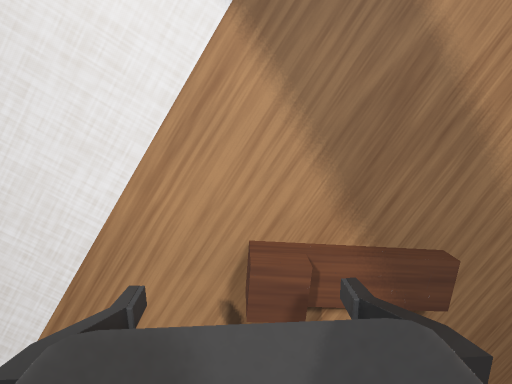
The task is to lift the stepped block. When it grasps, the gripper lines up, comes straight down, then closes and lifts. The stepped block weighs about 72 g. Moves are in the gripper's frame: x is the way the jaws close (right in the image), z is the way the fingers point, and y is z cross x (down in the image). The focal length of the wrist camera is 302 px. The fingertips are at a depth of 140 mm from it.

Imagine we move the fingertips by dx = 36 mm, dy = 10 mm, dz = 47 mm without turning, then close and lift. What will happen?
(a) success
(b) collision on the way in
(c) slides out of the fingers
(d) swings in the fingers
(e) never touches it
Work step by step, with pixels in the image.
Open fingertips: (230, 264) and (371, 259)
Their height above the table: 22 mm
Way in: clear.
The fingers overlap it by 13 mm from their tips.
Width at the pads: 36 mm
Once gripped, the pads press on it head-on.
Weight: about 72 g
Center of mass: (335, 278), 43 mm horizontally from the middle of where it's gripped
The pads can hold that.
Answer: a

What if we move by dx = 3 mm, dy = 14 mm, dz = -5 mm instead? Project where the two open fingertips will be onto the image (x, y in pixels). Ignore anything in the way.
(152, 328) and (348, 320)

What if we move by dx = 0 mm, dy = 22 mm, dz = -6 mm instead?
(146, 345) and (341, 336)
